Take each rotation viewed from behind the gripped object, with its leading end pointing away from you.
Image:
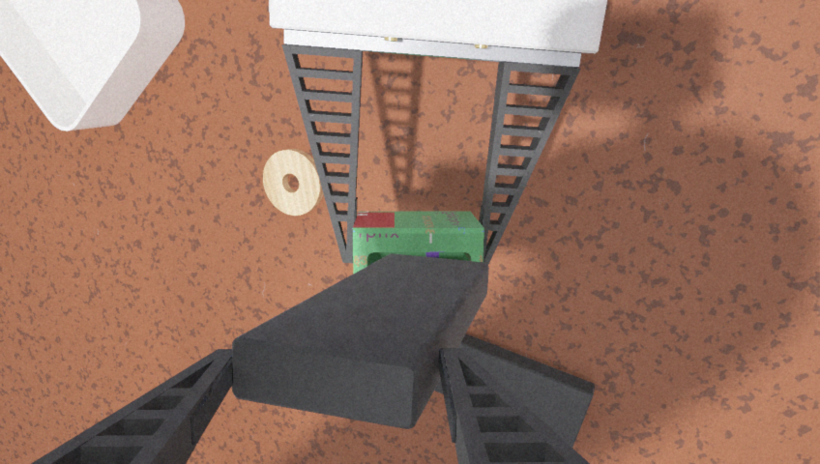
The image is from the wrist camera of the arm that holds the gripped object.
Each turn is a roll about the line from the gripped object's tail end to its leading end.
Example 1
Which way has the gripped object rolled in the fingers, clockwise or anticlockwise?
clockwise

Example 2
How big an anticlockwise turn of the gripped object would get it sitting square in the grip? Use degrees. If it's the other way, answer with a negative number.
+2
